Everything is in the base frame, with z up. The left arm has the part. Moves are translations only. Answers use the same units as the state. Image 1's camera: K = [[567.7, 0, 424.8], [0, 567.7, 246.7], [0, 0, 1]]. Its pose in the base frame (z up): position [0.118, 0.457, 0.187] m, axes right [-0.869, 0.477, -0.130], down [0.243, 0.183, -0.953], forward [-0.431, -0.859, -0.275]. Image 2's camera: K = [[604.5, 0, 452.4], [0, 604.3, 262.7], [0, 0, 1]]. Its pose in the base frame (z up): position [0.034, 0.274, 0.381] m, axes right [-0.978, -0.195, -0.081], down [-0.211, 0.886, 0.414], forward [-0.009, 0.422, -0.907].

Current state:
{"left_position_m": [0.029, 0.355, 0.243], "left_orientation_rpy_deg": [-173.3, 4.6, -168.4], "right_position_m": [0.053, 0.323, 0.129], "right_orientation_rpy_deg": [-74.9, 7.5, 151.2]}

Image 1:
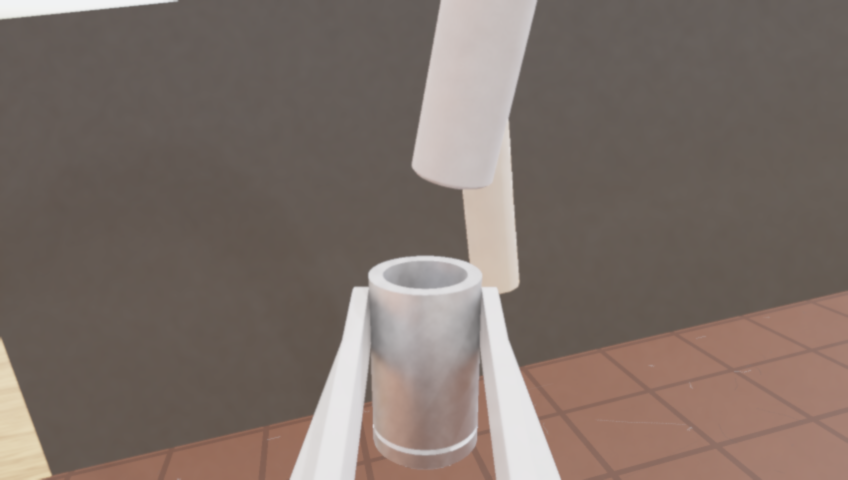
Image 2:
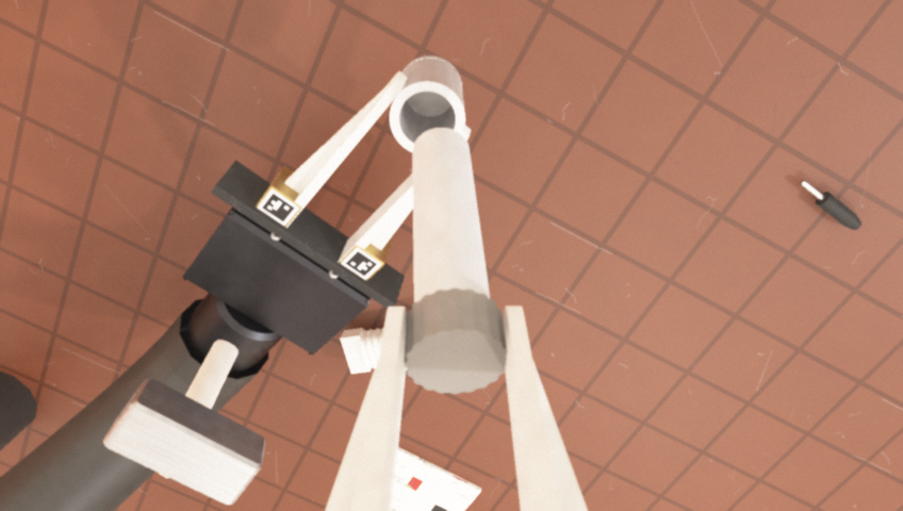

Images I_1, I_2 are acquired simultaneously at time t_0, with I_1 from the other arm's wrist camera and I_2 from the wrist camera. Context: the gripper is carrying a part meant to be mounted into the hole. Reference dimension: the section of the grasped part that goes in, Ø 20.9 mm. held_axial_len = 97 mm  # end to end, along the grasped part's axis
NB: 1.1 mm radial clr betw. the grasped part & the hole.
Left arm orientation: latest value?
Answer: [-173.3, 4.6, -168.4]
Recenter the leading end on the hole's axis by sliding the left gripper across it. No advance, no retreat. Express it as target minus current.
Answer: [0.006, -0.003, 0.001]
